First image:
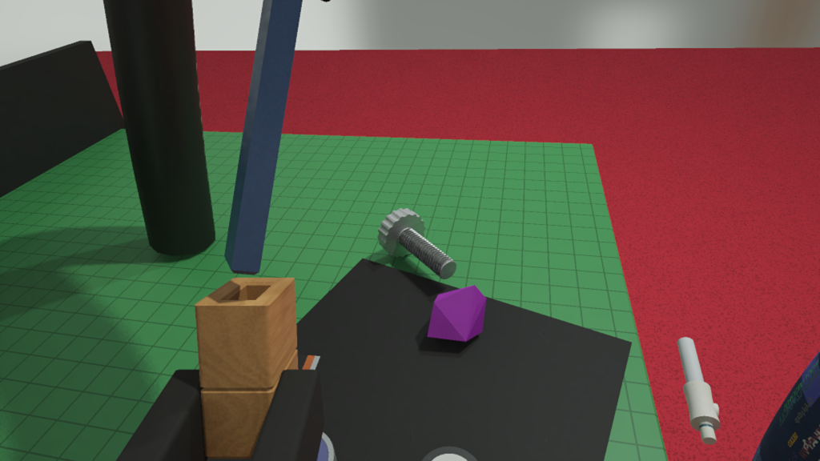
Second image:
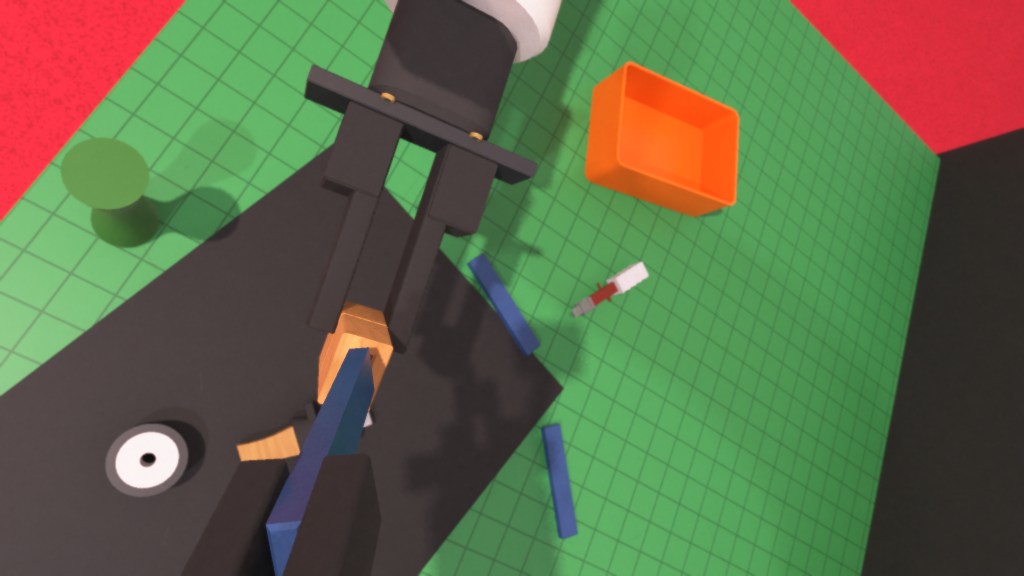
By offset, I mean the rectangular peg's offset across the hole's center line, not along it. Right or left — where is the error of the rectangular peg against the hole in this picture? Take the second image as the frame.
Right
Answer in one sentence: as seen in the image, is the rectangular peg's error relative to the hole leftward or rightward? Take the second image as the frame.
Its error is rightward.
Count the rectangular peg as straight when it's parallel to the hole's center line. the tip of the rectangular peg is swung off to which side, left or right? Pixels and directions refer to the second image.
right
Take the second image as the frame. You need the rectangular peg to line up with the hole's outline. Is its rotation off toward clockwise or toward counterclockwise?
It's off toward counterclockwise.
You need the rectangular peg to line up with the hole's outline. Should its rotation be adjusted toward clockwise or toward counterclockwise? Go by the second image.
It should be adjusted toward clockwise.
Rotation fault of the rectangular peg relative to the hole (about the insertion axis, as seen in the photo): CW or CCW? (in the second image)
CCW
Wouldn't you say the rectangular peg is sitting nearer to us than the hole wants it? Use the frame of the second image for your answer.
Yes
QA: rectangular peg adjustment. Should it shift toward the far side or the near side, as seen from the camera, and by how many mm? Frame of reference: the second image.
Far side, 5 mm
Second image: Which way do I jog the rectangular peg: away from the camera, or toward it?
away
